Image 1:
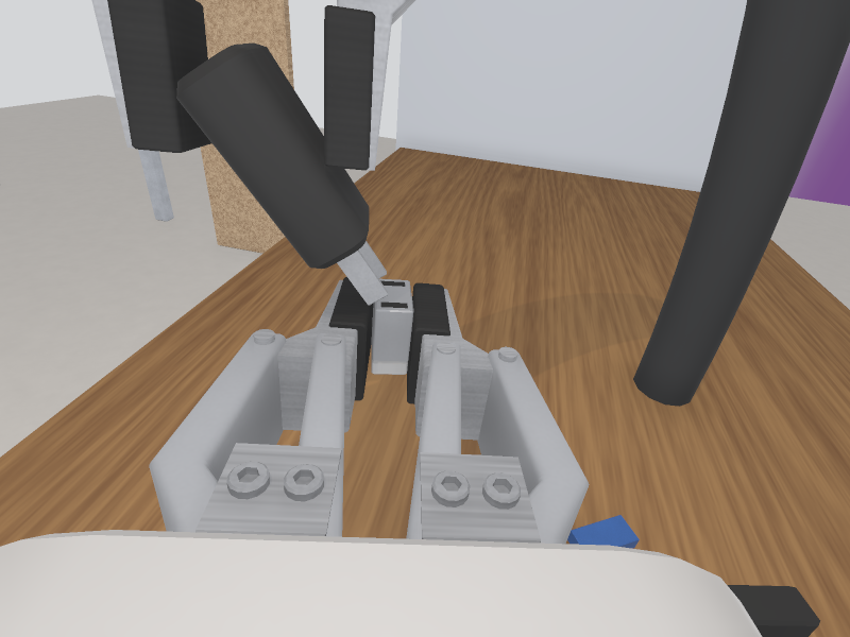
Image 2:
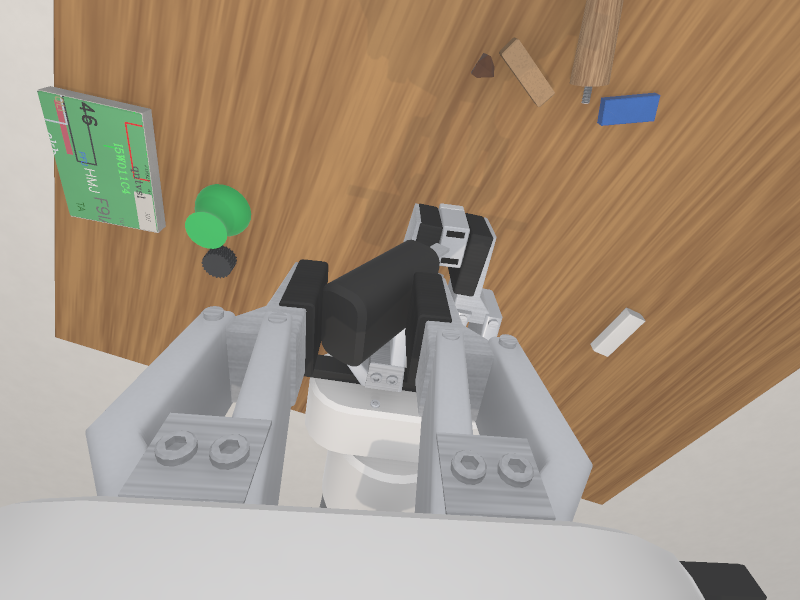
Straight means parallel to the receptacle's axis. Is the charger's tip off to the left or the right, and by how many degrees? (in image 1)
The right, 35°
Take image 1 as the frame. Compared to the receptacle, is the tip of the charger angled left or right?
Right.
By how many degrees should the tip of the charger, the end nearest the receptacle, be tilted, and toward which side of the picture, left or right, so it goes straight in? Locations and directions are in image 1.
35° to the left
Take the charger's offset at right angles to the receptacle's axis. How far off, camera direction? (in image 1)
5 mm too close to the camera.
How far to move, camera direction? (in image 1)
5 mm away from the camera.
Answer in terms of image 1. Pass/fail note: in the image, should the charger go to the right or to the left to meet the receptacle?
To the right
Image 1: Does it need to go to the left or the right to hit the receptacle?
right
